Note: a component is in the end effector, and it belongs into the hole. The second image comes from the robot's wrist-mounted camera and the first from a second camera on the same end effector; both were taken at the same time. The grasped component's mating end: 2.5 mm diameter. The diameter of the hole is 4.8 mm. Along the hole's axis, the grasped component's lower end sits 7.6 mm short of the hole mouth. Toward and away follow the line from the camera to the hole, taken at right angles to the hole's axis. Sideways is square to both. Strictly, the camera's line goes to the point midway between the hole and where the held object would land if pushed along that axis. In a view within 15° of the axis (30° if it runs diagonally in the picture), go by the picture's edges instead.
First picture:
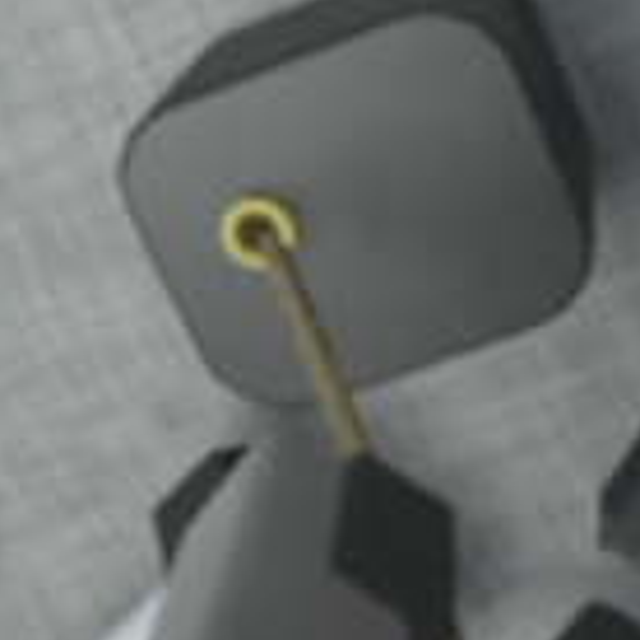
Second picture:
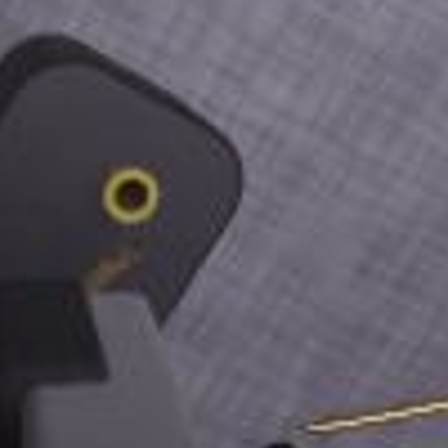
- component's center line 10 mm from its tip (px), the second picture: [113, 263]
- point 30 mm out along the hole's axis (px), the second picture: [172, 255]
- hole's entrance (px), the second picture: [131, 195]
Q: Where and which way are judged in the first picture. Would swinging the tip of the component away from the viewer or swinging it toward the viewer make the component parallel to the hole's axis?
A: away
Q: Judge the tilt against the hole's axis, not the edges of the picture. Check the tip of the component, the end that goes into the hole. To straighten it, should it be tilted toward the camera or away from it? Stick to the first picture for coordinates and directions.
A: Away from it
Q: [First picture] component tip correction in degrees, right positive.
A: 29
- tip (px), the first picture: [265, 226]
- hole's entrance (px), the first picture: [256, 234]
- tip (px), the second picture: [141, 243]
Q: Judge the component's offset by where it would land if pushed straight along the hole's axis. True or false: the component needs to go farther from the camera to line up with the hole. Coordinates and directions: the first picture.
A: True
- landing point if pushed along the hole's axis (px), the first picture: [280, 199]
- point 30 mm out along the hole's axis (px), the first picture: [187, 359]
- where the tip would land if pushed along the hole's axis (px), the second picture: [131, 228]
